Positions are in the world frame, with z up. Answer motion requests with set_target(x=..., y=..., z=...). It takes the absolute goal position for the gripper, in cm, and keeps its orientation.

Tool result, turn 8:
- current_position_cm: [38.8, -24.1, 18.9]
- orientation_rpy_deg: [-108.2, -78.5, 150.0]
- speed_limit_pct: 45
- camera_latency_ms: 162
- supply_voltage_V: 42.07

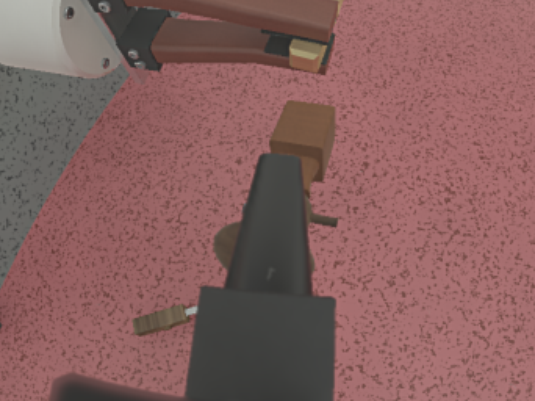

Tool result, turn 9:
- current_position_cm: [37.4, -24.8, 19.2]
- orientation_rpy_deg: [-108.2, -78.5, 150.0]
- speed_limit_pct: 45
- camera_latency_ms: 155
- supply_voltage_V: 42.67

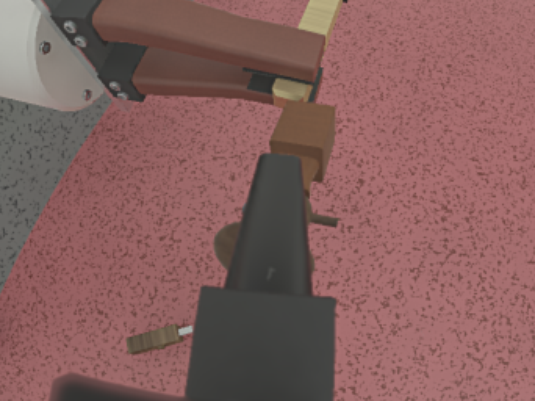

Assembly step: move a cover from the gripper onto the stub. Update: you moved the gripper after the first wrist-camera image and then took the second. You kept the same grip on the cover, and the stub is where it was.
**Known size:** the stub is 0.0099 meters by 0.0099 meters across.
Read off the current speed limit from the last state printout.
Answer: 45%
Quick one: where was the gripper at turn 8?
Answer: [38.8, -24.1, 18.9]
